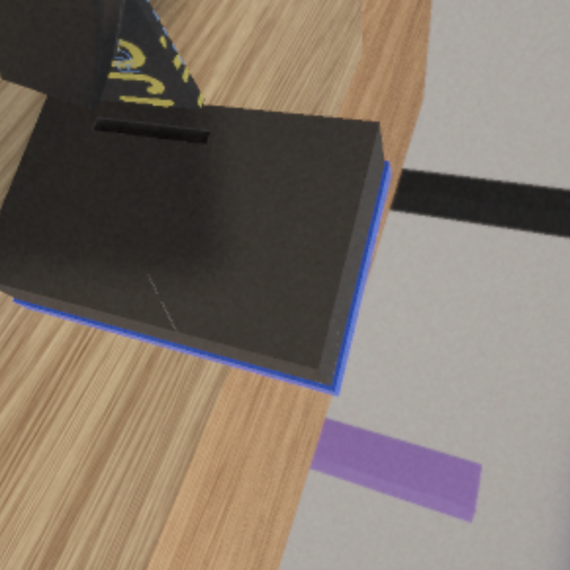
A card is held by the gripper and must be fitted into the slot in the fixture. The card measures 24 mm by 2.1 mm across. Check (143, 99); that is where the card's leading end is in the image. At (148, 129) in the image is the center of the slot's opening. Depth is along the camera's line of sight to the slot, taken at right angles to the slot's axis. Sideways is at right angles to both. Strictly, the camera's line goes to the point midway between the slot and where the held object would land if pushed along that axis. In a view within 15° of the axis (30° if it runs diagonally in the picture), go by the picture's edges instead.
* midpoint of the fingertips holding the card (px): (72, 29)
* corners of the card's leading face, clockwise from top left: (89, 90), (205, 99), (202, 110), (86, 99)
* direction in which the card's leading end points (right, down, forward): [0.36, 0.36, 0.86]
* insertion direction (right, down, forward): [0.35, 0.37, 0.86]
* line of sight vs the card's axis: 39.3°
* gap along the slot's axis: 8 mm
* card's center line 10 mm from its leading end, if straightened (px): (121, 68)
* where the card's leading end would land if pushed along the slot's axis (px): (158, 121)
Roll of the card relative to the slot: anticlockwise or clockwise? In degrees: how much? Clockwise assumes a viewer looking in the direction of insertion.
anticlockwise, 0.6°
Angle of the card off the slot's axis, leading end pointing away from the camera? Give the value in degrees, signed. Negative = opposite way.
0.5
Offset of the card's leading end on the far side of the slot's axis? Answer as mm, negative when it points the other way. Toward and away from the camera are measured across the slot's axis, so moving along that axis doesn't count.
0
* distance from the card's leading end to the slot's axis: 2 mm
